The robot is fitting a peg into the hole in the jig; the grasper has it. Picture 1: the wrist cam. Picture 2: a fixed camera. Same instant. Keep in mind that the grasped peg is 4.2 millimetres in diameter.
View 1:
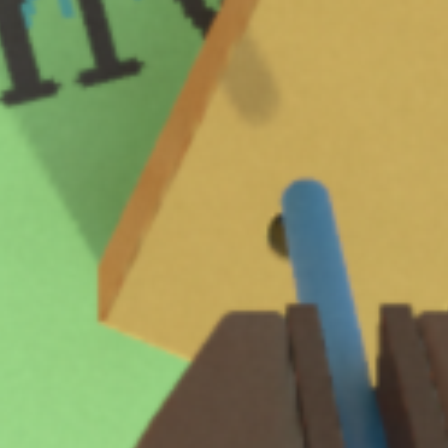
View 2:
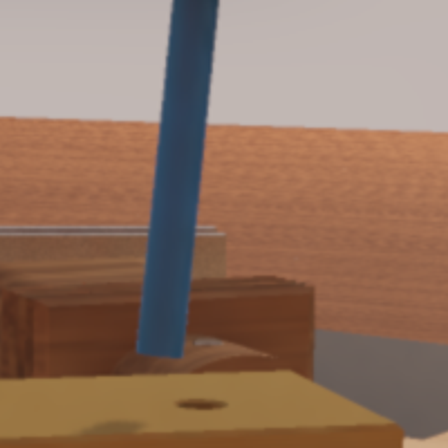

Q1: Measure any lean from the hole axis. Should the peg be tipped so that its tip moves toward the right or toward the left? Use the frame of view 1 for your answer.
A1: Its tip should move toward the left.

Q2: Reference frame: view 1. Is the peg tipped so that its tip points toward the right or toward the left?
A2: Its tip points toward the right.

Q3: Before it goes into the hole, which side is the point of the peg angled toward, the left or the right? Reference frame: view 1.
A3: It's angled toward the right.

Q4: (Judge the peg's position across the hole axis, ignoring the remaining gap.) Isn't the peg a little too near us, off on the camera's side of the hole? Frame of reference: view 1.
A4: Yes

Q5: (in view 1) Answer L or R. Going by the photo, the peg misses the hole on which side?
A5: R

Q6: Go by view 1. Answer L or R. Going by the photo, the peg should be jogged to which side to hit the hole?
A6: L

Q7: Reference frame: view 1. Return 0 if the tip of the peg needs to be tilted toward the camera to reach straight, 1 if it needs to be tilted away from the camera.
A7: 1

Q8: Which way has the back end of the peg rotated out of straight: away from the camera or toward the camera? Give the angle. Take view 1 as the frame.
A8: Away from the camera, 6°

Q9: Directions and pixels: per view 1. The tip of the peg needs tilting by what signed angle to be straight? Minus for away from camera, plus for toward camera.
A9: -6°
